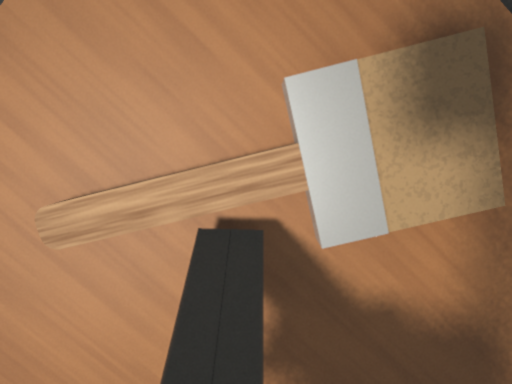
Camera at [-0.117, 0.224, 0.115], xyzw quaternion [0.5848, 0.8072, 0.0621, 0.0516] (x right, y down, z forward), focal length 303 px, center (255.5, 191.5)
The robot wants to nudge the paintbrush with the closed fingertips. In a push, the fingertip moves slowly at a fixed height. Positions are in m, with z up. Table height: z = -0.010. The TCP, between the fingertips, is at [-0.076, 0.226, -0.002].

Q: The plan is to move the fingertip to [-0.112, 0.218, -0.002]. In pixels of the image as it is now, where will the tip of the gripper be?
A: [240, 149]

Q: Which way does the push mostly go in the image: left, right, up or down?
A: up

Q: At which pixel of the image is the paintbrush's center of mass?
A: [315, 162]

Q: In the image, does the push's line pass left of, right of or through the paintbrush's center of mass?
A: Left of it

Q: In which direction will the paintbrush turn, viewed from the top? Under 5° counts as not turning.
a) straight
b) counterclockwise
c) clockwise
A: c

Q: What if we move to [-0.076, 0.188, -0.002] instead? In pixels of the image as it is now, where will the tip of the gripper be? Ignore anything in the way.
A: [139, 211]
